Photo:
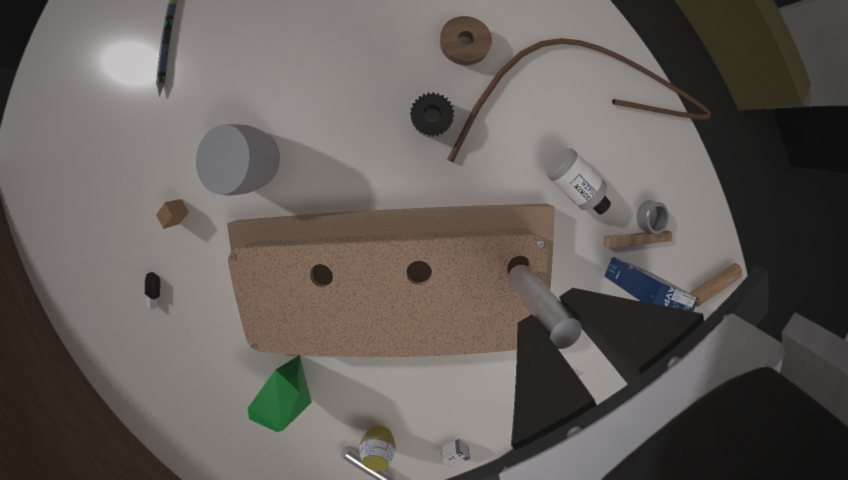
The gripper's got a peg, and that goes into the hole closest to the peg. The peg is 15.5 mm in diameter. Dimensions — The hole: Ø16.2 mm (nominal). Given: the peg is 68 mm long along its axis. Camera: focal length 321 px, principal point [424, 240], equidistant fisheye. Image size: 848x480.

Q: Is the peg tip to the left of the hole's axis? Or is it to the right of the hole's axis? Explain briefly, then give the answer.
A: Tip at [520, 276], hole at [519, 267]
Gap along the axis ≈ 9.5 mm
Pushed straight in, it lands at [516, 271]
Its miss has a component of 2.8 px left
Scale that way ≈ 1.48 px/mm
Offset = 2.8 / 1.48 = 1.9 mm
Final answer: left

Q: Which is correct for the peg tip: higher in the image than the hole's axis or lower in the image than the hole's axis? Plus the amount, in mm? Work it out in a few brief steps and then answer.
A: Tip at [520, 276], hole at [519, 267]
Gap along the axis ≈ 9.5 mm
Pushed straight in, it lands at [516, 271]
Its miss has a component of 4.0 px toward the bottom of the picture
Scale that way ≈ 1.49 px/mm
Offset = 4.0 / 1.49 = 2.7 mm
Final answer: 2.7 mm lower

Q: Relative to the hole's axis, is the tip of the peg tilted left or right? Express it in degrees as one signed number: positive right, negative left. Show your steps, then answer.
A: Tip at [520, 276]
50 mm back along its center line: [551, 315]
If it were straight, that would be at [548, 310]
The difference has a component of 4.0 px right
At about 1.91 px/mm, that's 4.0 / 1.91 = 2.1 mm
Its back end leans asin(2.1 / 50) = 2° that way, so its tip points left
Final answer: -2

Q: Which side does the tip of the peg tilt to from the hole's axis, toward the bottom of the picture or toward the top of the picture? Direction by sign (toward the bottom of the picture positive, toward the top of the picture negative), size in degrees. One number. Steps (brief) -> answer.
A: Tip at [520, 276]
50 mm back along its center line: [551, 315]
If it were straight, that would be at [548, 310]
The difference has a component of 4.6 px toward the bottom of the picture
At about 1.91 px/mm, that's 4.6 / 1.91 = 2.4 mm
Its back end leans asin(2.4 / 50) = 3° that way, so its tip points toward the top of the picture
Final answer: -3
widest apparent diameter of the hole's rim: 25 px
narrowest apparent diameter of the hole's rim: 23 px
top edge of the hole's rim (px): [520, 255]
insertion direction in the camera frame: [0.01, -0.22, 0.98]
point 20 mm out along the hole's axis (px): [528, 278]
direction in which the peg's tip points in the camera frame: [-0.03, -0.27, 0.96]
